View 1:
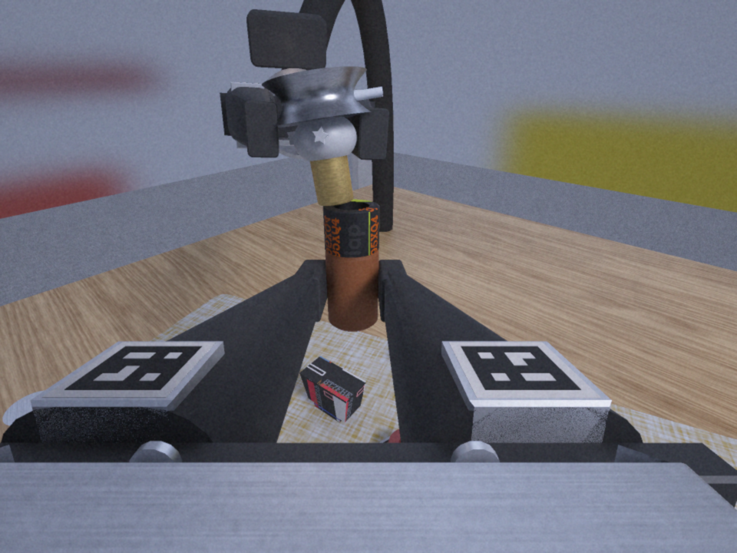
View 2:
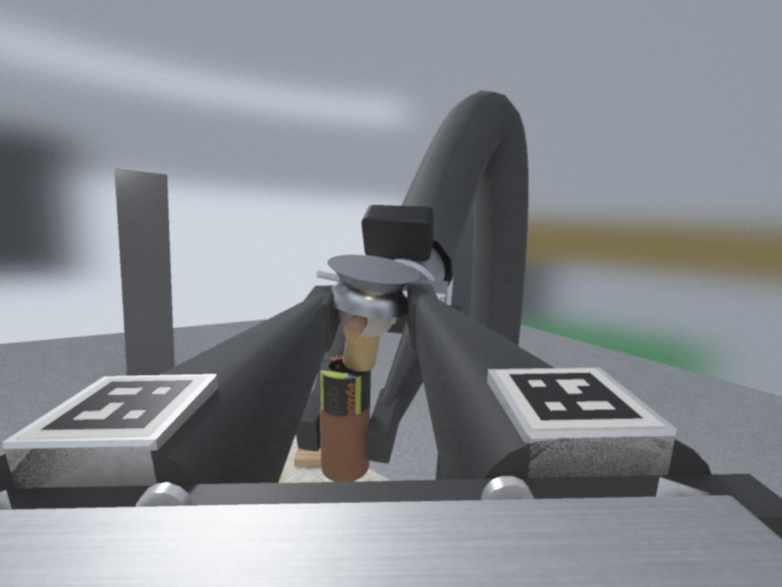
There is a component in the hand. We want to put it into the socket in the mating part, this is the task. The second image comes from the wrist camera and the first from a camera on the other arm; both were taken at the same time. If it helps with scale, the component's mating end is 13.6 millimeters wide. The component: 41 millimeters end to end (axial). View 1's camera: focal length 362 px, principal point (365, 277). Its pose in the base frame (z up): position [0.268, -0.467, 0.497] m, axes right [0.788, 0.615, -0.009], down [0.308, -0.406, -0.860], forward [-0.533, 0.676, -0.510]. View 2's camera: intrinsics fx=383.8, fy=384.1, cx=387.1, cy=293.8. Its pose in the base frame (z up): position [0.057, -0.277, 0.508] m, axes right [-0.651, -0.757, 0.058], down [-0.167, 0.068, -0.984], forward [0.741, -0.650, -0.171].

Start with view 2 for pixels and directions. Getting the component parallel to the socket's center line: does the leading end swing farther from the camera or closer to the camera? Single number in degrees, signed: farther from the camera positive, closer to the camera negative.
-5
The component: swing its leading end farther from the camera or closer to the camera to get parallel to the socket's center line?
closer
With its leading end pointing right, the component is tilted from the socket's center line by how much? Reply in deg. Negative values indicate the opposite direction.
-7
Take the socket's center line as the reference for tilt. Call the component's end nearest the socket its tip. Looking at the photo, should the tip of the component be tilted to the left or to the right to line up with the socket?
To the right.
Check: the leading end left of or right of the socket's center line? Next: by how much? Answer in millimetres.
5.7 mm right
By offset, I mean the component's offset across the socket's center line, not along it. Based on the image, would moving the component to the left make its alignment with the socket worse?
No
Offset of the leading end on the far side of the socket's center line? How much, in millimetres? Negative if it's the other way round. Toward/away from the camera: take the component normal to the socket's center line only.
-1.0
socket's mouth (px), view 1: (351, 205)
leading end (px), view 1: (336, 201)
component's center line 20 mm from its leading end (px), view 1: (326, 146)
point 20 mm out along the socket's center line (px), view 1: (350, 149)
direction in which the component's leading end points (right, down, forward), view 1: [0.14, 0.92, 0.37]
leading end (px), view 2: (359, 363)
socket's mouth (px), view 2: (345, 365)
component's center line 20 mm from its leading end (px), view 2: (365, 319)
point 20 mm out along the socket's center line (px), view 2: (345, 320)
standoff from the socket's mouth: 1.5 mm
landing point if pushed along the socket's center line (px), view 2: (358, 366)
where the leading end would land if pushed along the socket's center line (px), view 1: (336, 205)
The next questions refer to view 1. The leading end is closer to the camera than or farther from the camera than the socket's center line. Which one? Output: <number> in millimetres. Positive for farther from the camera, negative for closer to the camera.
-0.3
